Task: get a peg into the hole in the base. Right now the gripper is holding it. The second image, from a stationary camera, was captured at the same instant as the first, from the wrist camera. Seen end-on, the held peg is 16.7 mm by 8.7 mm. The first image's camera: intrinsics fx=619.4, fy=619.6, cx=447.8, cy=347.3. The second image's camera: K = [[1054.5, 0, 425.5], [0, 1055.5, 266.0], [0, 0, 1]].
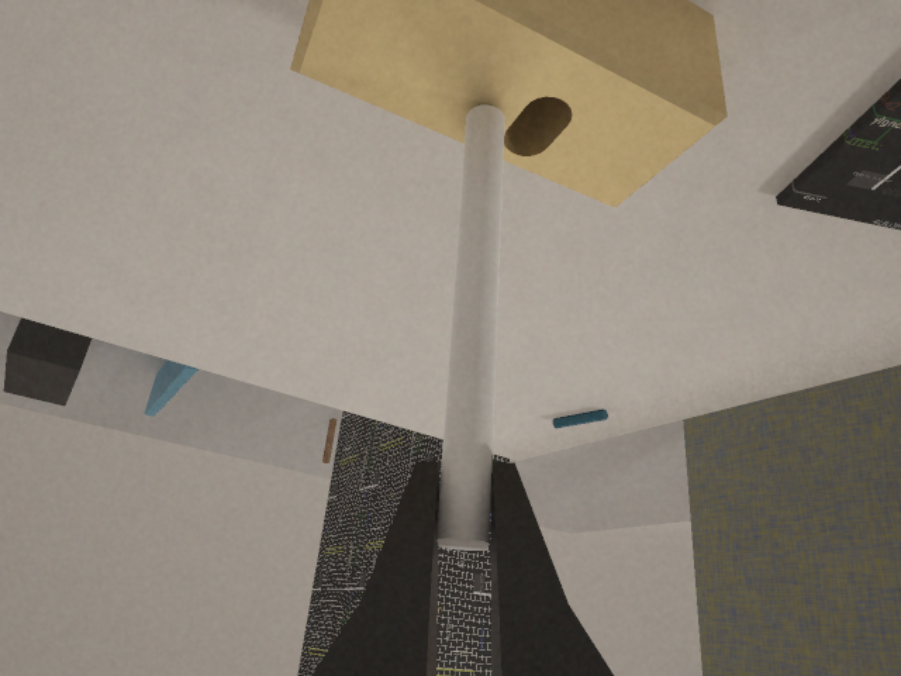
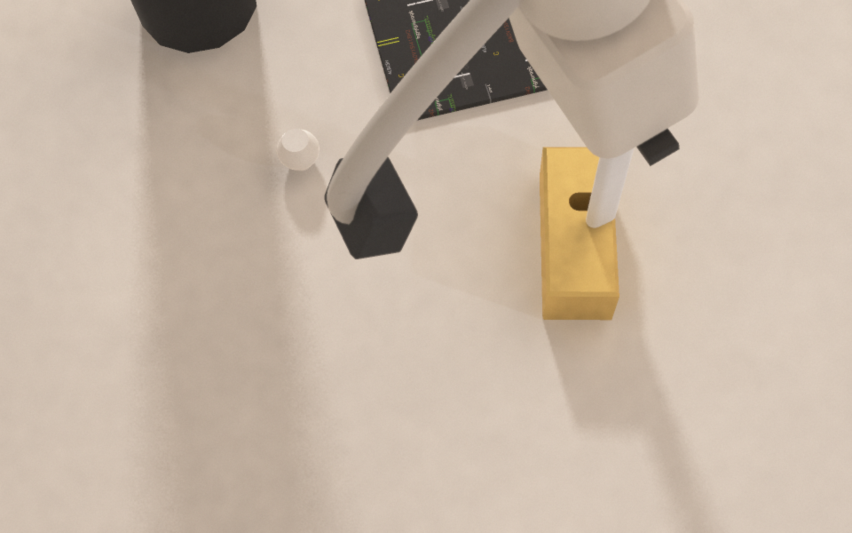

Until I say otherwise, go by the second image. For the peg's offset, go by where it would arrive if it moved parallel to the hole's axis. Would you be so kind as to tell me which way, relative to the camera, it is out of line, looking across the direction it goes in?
Toward the camera
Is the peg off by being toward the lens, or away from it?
Toward the lens, 7.6 mm.
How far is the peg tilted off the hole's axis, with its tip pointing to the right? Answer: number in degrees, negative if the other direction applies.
-0.1
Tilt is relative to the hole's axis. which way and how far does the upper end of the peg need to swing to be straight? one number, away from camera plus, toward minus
-1.8°
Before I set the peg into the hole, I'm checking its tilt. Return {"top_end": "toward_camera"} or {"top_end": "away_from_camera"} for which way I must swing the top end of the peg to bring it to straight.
{"top_end": "toward_camera"}
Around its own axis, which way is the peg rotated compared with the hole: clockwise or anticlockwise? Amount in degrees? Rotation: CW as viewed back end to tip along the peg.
anticlockwise, 27.7°
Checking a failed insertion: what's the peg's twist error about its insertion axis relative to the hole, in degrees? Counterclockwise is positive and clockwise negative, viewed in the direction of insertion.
27.7°
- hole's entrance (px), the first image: x=536, y=128
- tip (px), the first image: x=485, y=132
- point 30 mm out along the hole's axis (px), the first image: x=532, y=237
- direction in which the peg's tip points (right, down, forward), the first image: [0.07, -0.91, 0.41]
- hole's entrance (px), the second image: x=586, y=201
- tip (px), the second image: x=600, y=217
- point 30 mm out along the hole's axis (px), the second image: x=592, y=174
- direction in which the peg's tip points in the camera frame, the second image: [0.03, 0.43, 0.90]
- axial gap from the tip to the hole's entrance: 0.4 mm
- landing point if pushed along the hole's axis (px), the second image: x=600, y=217
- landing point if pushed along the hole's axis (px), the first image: x=485, y=131
